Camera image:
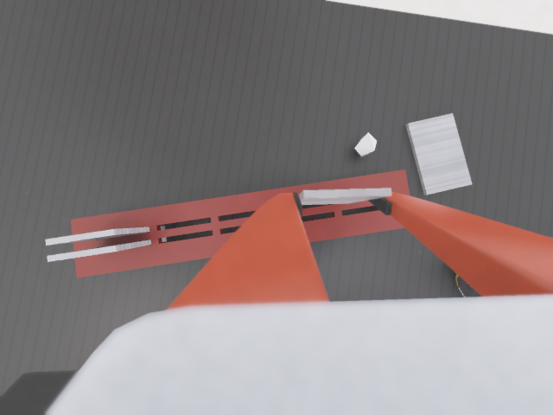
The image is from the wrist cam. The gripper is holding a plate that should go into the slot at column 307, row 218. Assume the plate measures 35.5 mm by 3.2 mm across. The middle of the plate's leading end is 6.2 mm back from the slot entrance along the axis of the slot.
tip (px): [320, 202]
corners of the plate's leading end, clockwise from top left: [292, 200], [347, 198], [347, 203], [292, 205]
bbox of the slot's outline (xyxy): [280, 211, 335, 225]
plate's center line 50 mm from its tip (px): [343, 194]
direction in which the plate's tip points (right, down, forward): [-0.01, 0.04, 1.00]
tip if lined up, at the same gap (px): [309, 218]
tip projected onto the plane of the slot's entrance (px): [318, 202]
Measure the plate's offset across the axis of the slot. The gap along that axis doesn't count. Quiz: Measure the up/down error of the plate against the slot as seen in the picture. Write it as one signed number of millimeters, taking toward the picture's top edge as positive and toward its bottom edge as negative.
+10.4 mm
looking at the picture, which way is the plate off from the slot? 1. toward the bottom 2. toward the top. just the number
2
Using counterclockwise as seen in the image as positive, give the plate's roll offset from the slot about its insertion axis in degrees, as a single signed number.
-7
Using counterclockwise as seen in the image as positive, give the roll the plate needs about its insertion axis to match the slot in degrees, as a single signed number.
7
